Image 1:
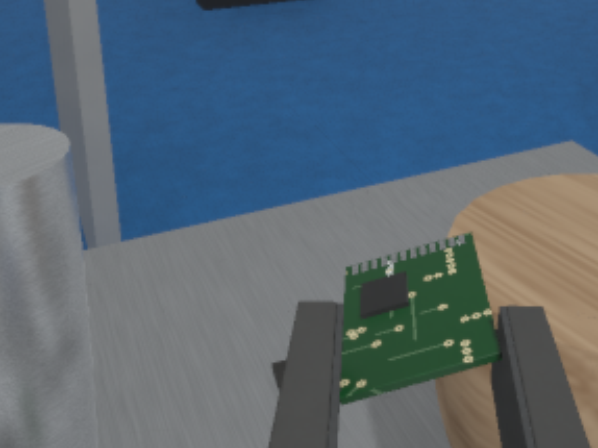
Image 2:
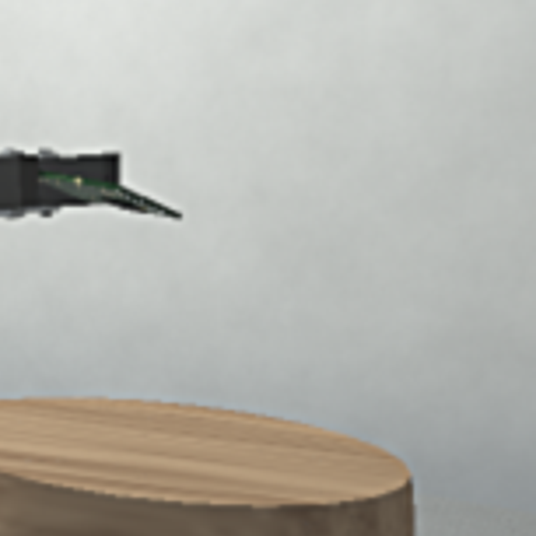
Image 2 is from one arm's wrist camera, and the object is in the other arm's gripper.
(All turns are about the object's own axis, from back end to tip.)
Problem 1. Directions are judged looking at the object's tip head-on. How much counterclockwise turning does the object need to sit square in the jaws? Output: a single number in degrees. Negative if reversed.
19.1

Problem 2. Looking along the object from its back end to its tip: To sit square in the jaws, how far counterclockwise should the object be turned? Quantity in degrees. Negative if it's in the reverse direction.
-19.1

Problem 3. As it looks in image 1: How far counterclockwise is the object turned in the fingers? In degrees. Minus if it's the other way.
19.1

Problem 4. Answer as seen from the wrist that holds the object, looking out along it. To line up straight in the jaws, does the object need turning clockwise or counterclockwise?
Clockwise

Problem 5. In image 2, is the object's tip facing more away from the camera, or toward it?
Toward
